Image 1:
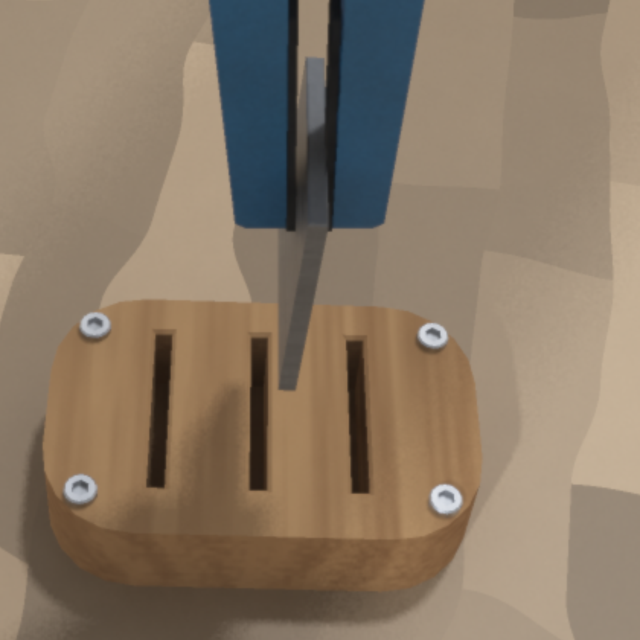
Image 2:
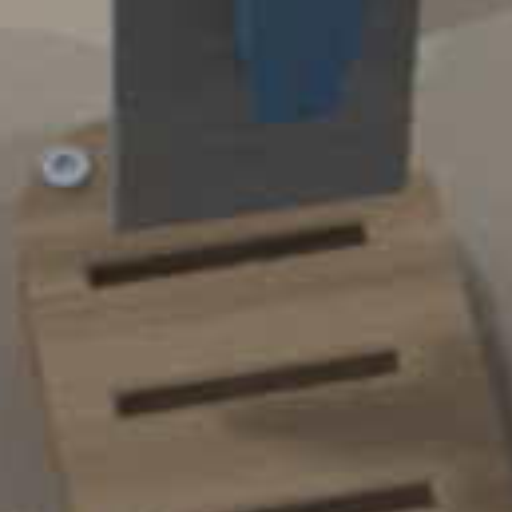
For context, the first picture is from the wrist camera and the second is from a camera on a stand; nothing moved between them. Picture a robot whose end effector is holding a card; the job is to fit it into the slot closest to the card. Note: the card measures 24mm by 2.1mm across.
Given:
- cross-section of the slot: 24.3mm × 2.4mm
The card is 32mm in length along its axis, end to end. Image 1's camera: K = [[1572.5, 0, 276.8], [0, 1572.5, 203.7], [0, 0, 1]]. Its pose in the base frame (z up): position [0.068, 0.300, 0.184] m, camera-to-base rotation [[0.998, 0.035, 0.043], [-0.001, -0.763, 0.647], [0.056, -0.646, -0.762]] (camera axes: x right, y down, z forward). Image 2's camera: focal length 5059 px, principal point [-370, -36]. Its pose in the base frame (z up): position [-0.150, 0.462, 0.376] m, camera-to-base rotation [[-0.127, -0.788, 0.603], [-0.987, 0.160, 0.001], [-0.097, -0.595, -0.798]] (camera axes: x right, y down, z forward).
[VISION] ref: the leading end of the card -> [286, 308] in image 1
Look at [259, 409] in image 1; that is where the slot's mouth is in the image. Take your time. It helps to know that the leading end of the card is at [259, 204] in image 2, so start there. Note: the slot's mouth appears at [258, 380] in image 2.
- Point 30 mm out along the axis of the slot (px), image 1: [270, 272]
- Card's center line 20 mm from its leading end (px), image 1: [304, 206]
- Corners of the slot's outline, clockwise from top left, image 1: [251, 334], [268, 335], [267, 488], [249, 488]
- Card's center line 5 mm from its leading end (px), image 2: [260, 167]
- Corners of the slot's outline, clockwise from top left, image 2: [115, 391], [396, 346], [402, 369], [120, 415]
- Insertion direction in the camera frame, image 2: [0.10, 0.59, 0.80]
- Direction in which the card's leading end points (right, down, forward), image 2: [0.08, 0.63, 0.77]
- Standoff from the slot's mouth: 24 mm
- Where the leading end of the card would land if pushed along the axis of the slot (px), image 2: [258, 357]
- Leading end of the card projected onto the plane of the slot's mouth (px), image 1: [275, 412]
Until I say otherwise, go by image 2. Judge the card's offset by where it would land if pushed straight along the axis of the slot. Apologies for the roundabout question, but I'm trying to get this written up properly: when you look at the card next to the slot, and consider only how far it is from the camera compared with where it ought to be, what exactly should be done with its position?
Move it closer to the camera
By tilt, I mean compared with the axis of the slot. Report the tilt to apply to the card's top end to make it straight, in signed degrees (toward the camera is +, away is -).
+3°
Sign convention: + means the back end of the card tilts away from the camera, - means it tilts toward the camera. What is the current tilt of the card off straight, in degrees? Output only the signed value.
+3
